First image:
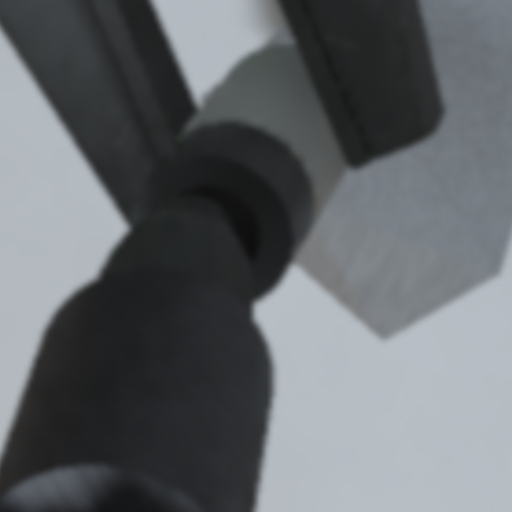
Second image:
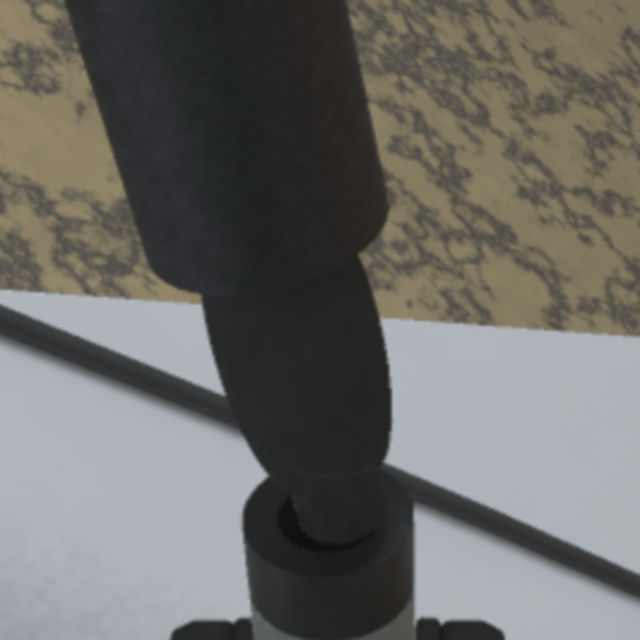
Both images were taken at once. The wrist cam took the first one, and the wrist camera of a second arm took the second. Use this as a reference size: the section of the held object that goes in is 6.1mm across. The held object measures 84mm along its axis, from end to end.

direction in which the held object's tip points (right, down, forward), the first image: [0.10, -0.43, 0.90]
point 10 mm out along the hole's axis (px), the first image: (172, 292)
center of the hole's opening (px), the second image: (328, 515)
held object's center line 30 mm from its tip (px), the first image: (142, 426)
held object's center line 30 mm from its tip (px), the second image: (240, 124)
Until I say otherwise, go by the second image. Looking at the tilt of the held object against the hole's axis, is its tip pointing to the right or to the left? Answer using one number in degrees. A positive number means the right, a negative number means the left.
9
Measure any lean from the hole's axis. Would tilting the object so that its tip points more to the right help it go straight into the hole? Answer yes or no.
no
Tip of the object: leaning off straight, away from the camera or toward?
Toward
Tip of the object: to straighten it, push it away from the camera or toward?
Away
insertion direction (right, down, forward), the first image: [0.28, -0.43, 0.86]
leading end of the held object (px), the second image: (343, 515)
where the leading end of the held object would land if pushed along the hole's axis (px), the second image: (344, 522)
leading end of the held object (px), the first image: (190, 234)
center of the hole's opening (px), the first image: (211, 233)
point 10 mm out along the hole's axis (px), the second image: (321, 404)
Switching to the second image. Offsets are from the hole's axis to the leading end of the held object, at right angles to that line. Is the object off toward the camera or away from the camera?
toward the camera
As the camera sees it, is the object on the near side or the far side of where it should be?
the near side
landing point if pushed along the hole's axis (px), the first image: (193, 230)
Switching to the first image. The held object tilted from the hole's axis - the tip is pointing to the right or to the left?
left
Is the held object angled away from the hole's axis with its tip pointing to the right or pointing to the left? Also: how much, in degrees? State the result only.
left, 10°
